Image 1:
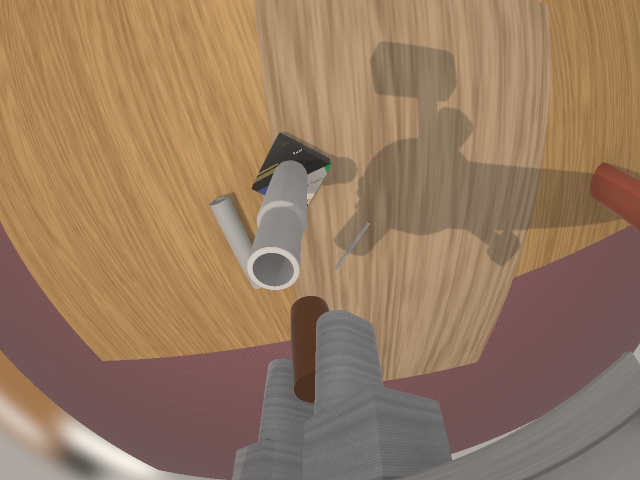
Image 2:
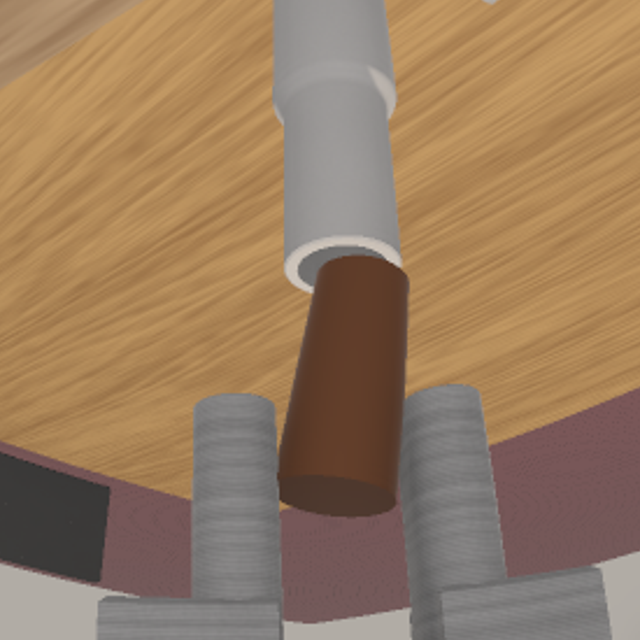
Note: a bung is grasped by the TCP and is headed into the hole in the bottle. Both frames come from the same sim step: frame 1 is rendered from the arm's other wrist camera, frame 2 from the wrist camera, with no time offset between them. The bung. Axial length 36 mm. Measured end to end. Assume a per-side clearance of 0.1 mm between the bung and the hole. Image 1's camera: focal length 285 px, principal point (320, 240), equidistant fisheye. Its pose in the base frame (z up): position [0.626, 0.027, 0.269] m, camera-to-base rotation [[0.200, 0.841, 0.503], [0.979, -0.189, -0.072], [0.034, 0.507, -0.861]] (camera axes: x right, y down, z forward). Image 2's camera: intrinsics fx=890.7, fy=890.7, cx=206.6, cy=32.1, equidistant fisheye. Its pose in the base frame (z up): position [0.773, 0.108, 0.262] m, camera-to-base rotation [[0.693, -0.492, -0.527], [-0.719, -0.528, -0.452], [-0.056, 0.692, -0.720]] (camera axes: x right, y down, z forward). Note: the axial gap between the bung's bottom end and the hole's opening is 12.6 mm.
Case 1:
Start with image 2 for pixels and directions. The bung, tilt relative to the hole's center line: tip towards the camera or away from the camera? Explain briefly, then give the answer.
If it were straight, the bung would be seen about 60° from end-on
It's seen about 57° from end-on
Its rear end leans 60 - 57 = 3° towards the camera, so its tip points away from the camera
So: Away
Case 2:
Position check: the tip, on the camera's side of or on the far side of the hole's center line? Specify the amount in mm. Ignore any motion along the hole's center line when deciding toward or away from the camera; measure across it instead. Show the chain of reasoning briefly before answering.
Image 2: tip at (362, 281), hole at (342, 269)
Image 1: tip at (309, 311), hole at (273, 270)
Let g be the gap along the axis, d the offset away from image 2's camera, and s the offset to the right in image 2
s ≈ 3.2 mm
In image 2 it looks 2.1 mm out along the axis: 0.86 g + 0.51 d - 0.01 s = 2.1
In image 1 it looks 16.0 mm across the axis (right is positive): -0.98 d - 0.22 s = 16.0
Solving: g = 12.6 mm, d = -17.0 mm
So: Camera's side, 17.0 mm
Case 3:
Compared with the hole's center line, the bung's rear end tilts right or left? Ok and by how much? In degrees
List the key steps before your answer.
Tip at (362, 281)
30 mm back along its center line: (338, 460)
If it were straight, that would be at (370, 464)
The difference has a component of 31.3 px left
At about 7.29 px/mm, that's 31.3 / 7.29 = 4.3 mm
Its rear end leans asin(4.3 / 30) = 8° that way, so its tip points right
So: Left, 8 degrees
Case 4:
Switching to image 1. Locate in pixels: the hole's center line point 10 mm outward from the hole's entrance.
(270, 286)
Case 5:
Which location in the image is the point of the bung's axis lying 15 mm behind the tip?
(314, 338)
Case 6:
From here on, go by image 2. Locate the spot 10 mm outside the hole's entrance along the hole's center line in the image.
(344, 318)
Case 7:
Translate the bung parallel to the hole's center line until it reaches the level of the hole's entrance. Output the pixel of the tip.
(358, 215)
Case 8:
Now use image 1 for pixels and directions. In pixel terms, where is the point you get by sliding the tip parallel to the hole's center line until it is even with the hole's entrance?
(309, 289)
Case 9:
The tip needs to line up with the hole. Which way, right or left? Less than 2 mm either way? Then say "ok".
Left
